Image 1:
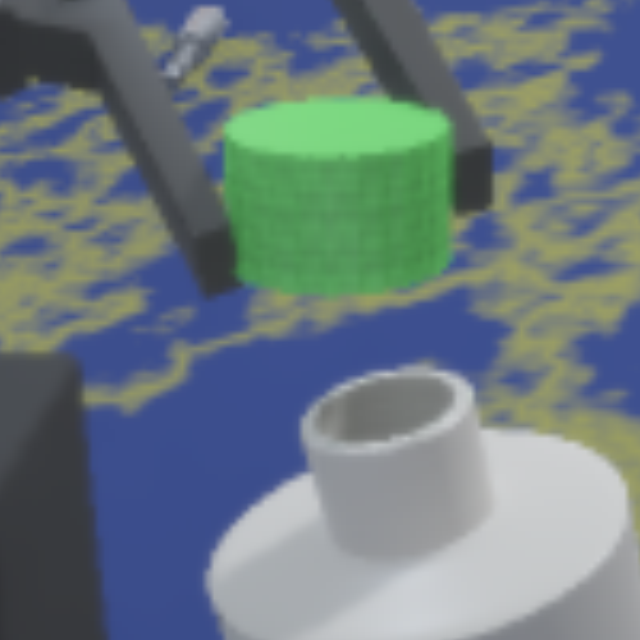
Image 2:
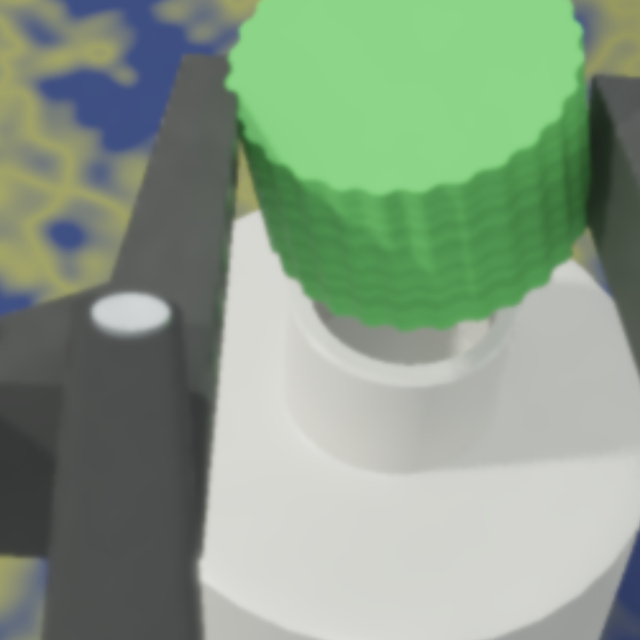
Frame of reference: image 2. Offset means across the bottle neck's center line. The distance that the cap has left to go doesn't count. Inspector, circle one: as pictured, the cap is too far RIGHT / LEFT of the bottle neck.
Right

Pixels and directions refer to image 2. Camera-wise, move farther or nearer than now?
Farther

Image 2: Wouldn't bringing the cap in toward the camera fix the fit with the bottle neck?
No

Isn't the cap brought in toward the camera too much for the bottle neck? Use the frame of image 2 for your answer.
Yes

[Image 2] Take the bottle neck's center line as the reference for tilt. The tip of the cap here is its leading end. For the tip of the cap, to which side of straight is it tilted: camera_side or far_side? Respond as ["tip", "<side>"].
["tip", "far_side"]

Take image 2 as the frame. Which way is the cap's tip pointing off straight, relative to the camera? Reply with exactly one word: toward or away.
away

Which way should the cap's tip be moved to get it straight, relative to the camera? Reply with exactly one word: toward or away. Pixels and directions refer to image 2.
toward

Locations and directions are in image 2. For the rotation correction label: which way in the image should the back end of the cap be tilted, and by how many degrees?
Right, 12°

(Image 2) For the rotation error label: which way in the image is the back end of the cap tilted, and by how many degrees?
Left, 12°

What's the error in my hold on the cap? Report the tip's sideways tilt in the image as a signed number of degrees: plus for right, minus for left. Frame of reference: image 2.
12°
